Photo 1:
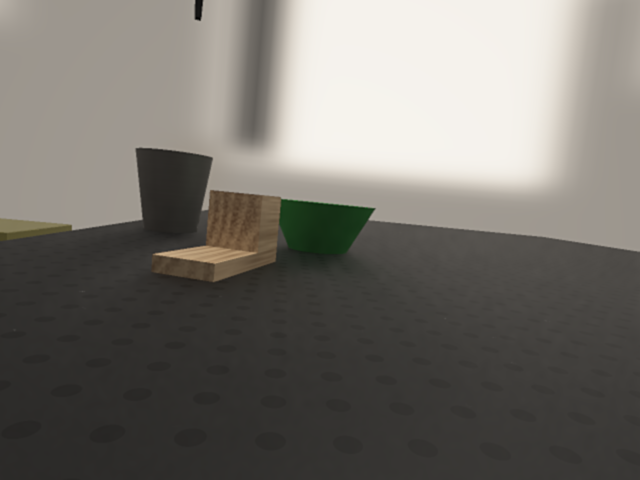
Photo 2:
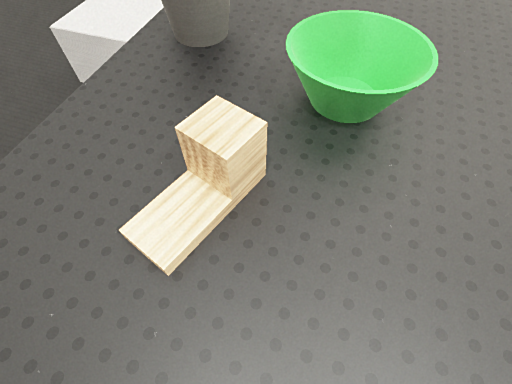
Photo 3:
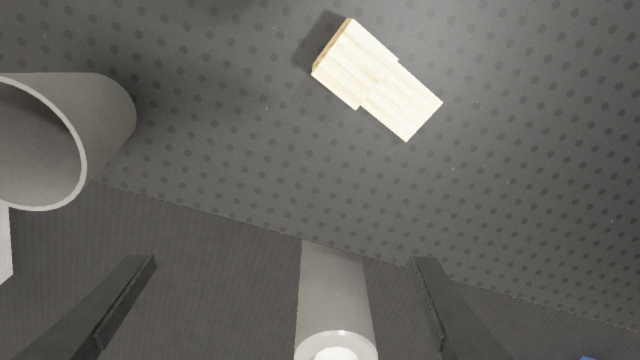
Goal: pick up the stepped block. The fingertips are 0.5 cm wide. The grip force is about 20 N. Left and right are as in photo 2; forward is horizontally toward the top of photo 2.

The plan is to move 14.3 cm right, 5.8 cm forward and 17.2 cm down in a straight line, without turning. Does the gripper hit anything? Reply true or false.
true
